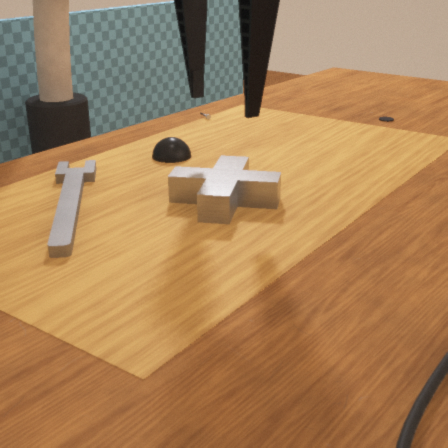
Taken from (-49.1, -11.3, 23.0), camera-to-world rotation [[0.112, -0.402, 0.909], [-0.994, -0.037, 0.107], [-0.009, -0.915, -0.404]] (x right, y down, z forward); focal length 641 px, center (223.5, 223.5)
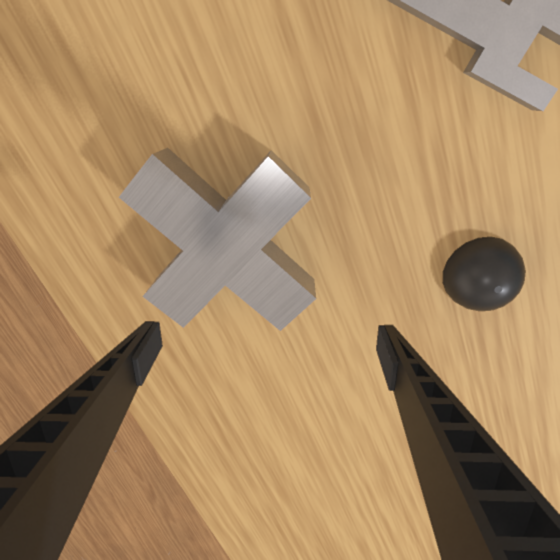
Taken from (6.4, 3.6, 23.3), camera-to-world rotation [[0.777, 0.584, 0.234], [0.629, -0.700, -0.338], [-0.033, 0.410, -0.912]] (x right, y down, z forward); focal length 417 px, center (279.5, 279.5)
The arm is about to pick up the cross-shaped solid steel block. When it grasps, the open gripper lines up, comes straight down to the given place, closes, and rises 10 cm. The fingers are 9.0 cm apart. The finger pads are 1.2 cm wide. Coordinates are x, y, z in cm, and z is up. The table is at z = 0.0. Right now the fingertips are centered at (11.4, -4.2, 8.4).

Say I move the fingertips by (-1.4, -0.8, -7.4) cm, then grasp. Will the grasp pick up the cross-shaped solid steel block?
No.

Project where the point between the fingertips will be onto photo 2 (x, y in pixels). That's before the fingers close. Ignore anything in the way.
(248, 264)

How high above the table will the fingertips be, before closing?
1.1 cm

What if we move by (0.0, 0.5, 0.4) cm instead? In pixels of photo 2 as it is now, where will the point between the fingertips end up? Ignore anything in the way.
(275, 332)

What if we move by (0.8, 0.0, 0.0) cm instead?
(283, 345)
